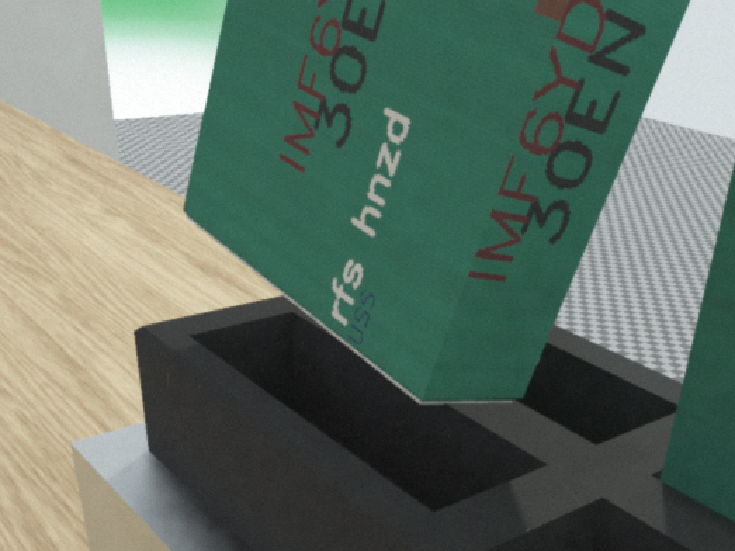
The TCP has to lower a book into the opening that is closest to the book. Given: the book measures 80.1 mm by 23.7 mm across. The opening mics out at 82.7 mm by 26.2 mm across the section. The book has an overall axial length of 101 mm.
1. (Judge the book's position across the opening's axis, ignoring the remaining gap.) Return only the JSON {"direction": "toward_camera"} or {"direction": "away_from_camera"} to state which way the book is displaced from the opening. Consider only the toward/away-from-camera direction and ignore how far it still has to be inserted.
{"direction": "away_from_camera"}
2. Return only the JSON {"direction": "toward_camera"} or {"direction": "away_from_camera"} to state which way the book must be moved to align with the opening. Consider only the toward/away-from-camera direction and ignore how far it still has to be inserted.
{"direction": "toward_camera"}
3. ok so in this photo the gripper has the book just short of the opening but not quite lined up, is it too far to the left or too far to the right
too far to the left
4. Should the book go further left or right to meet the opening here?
right
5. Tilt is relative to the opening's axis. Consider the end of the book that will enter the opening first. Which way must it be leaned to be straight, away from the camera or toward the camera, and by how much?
Away from the camera, 4°
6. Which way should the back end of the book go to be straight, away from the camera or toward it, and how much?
Toward the camera, 4 degrees.
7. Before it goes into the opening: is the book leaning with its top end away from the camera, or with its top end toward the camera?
away
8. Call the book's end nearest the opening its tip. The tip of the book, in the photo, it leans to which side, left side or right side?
left
